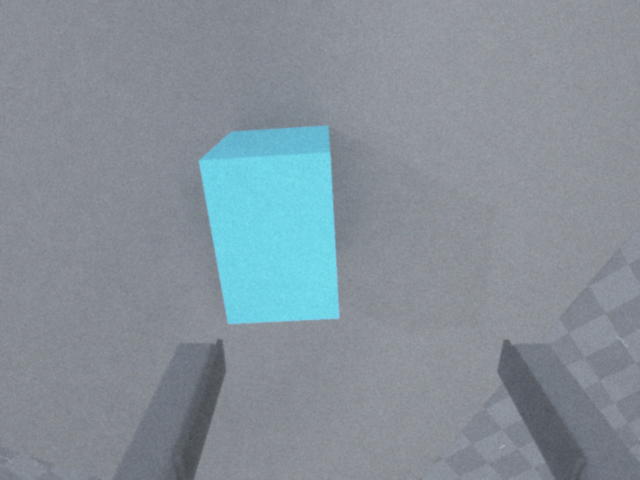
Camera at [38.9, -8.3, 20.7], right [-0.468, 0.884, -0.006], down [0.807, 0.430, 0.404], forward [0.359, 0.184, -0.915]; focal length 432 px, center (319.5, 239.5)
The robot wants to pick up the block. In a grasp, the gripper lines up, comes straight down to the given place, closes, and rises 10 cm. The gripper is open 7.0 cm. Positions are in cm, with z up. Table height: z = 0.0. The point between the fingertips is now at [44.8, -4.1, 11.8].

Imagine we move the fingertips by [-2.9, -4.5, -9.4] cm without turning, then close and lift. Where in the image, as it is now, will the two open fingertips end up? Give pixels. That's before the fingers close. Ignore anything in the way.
[198, 114] and [368, 114]

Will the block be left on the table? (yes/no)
yes
